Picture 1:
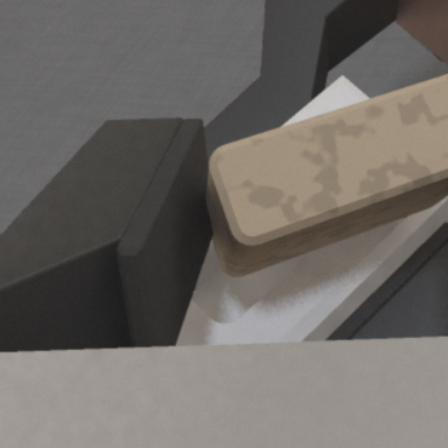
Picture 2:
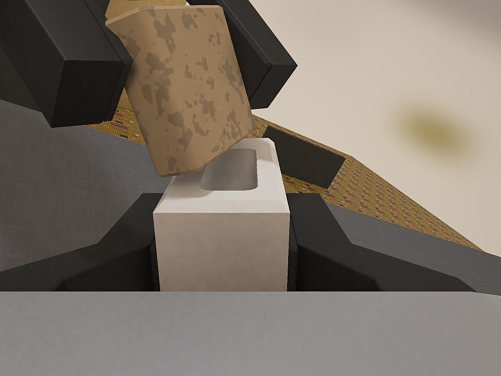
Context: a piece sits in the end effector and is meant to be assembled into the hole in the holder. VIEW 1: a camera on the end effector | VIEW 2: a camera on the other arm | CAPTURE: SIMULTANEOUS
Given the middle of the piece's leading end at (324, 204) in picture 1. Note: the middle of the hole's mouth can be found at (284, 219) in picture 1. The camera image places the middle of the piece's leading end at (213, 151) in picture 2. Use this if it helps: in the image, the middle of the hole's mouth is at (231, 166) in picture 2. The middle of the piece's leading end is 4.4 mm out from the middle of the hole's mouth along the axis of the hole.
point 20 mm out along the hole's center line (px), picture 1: (272, 147)
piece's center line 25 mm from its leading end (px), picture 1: (360, 156)
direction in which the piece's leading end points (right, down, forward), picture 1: [-0.22, 0.28, 0.94]
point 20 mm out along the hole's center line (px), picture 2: (229, 71)
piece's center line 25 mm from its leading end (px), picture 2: (172, 25)
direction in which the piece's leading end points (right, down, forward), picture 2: [0.27, 0.91, 0.30]
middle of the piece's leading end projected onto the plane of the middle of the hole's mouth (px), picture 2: (213, 171)
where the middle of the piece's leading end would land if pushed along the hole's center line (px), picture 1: (325, 218)
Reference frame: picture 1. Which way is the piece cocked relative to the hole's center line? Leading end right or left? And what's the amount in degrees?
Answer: left, 8 degrees
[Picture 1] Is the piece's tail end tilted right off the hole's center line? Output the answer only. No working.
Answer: yes
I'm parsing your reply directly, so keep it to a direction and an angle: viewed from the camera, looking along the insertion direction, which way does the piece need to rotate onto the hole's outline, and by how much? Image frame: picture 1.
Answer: counterclockwise 23°
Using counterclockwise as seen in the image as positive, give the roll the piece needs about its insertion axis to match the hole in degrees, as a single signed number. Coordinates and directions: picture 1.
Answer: 23
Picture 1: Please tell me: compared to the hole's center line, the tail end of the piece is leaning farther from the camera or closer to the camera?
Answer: closer
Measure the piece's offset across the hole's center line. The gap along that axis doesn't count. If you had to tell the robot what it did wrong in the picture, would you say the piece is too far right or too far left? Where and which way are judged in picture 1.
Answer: I'd say it's too far right.
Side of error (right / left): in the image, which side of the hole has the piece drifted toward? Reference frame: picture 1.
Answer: Right
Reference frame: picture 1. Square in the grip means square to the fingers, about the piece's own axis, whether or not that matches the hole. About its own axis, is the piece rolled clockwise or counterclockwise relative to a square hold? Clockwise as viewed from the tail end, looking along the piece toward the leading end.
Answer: counterclockwise
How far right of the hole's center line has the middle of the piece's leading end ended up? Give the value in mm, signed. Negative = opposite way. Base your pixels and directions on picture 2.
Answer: -3.9
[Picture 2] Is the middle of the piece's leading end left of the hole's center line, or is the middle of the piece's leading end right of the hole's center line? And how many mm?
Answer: left, 3.9 mm
